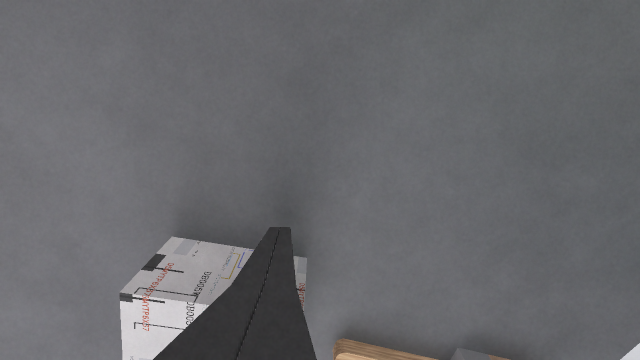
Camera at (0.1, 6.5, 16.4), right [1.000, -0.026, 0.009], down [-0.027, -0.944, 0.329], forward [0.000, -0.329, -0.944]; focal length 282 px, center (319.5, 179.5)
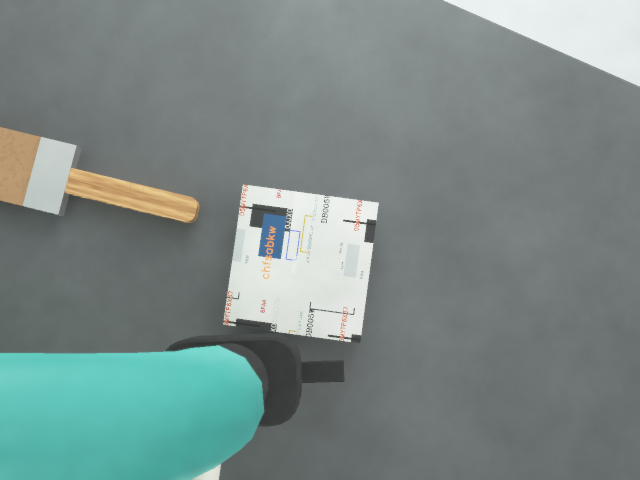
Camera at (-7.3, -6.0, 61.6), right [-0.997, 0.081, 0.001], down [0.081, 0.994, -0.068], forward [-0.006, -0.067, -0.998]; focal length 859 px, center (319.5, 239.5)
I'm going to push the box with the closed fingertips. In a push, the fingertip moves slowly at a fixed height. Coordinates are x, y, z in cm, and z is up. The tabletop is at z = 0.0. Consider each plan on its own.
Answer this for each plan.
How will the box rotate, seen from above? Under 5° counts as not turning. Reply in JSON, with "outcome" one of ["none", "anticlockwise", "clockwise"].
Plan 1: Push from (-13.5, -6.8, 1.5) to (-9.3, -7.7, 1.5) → {"outcome": "none"}
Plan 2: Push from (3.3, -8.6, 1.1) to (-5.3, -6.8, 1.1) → {"outcome": "anticlockwise"}
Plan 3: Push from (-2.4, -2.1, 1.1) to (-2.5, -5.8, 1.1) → {"outcome": "clockwise"}
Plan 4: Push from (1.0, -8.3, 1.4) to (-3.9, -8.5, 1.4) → {"outcome": "none"}
